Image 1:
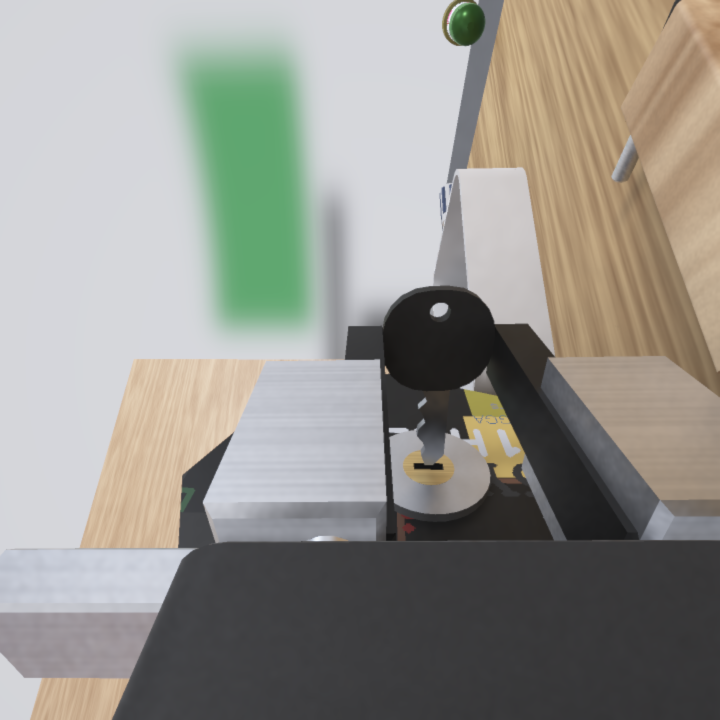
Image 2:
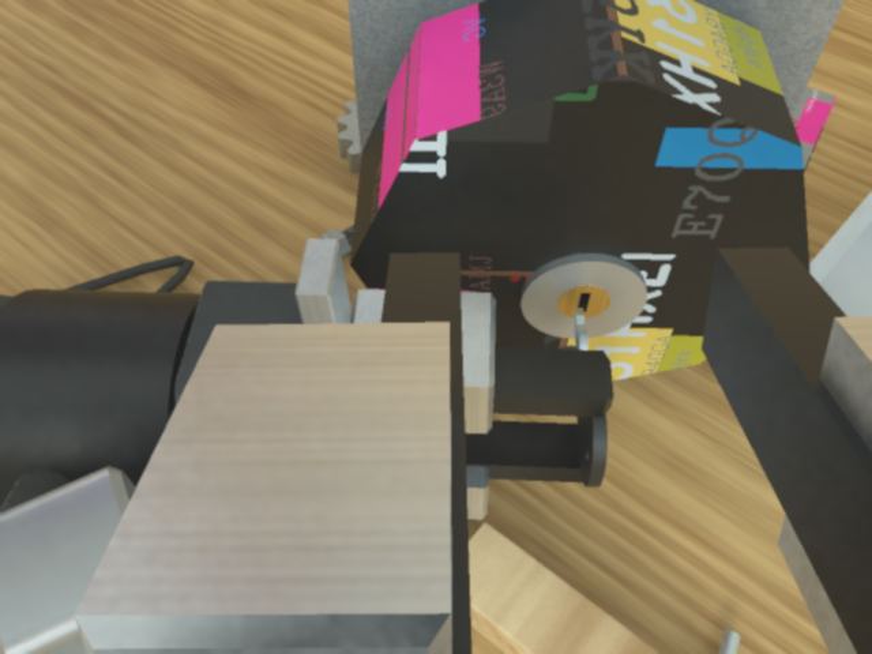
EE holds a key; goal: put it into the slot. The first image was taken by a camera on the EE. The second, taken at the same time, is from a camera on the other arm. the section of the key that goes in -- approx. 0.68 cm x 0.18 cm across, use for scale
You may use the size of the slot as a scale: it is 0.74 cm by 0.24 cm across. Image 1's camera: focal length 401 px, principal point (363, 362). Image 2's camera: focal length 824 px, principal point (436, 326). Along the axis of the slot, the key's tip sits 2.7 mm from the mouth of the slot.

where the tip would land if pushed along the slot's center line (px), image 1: (427, 470)
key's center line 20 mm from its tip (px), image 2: (585, 381)
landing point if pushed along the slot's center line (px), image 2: (577, 301)
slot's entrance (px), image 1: (428, 466)
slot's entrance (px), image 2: (583, 302)
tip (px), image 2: (578, 310)
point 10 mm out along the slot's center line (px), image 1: (430, 434)
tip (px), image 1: (428, 462)
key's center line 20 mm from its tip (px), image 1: (433, 392)
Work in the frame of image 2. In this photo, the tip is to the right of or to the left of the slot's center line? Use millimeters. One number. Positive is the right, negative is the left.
-1.4
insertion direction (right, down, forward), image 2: [0.02, -0.80, 0.60]
